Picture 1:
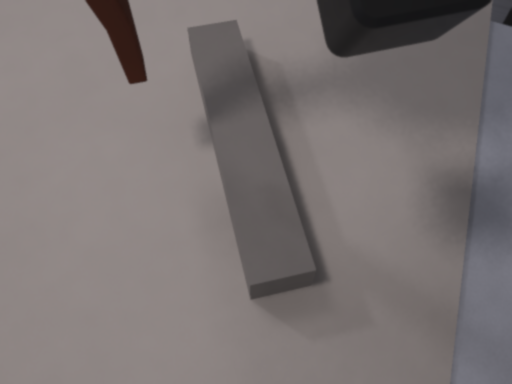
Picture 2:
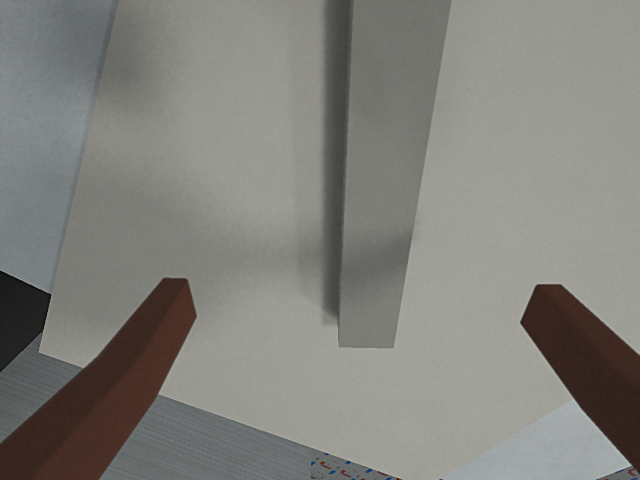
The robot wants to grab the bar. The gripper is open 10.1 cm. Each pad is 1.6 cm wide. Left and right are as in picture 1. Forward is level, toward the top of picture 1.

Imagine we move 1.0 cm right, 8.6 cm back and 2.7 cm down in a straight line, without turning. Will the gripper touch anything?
No.
